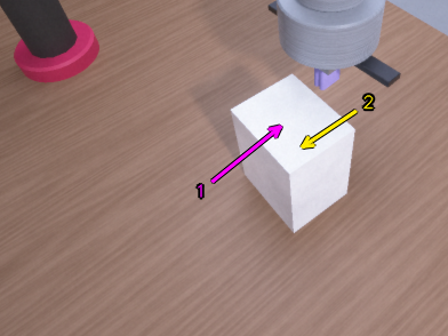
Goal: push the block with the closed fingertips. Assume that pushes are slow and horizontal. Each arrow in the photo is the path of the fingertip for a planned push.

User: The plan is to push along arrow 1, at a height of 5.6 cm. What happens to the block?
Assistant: It slides, and turns clockwise by about 25° (seen from above).
